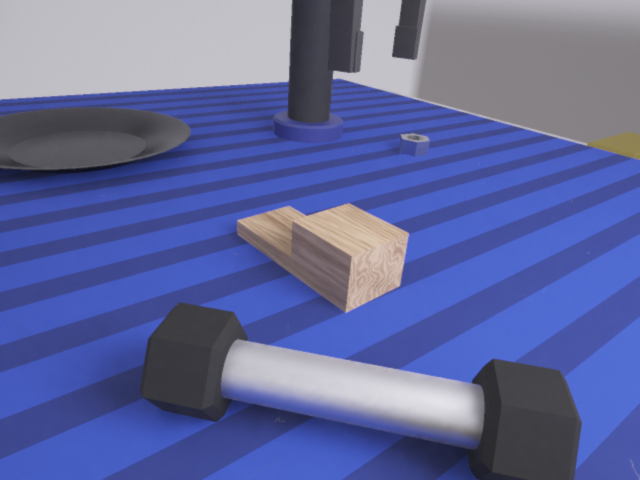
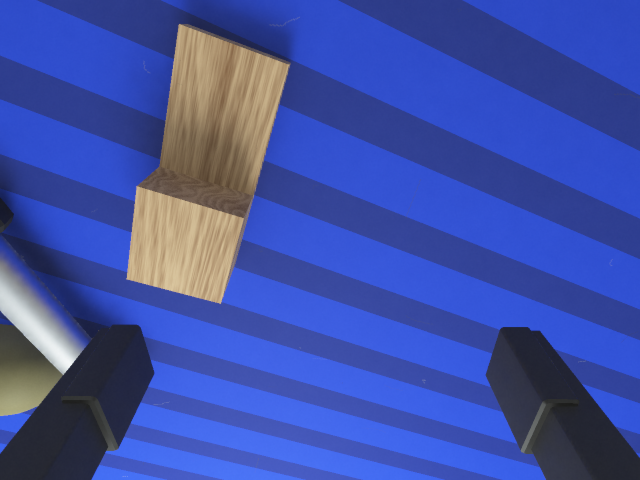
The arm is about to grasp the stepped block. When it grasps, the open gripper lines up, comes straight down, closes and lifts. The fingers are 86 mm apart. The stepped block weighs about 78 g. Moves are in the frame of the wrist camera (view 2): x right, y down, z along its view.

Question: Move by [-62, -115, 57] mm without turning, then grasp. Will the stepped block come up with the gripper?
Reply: No.

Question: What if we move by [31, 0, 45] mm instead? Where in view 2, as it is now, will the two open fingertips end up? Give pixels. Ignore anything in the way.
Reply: [287, 314] and [521, 316]

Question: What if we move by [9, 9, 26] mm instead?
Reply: [211, 353] and [481, 355]
